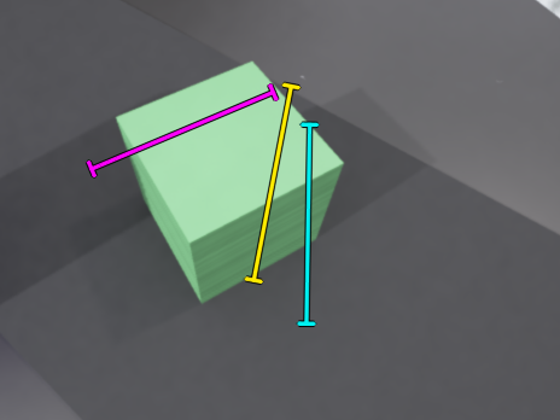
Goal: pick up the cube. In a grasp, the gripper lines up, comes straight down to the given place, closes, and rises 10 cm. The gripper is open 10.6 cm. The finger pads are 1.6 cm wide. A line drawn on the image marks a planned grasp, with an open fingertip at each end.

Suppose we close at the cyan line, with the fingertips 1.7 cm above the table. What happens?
It slips out as the fingers close.
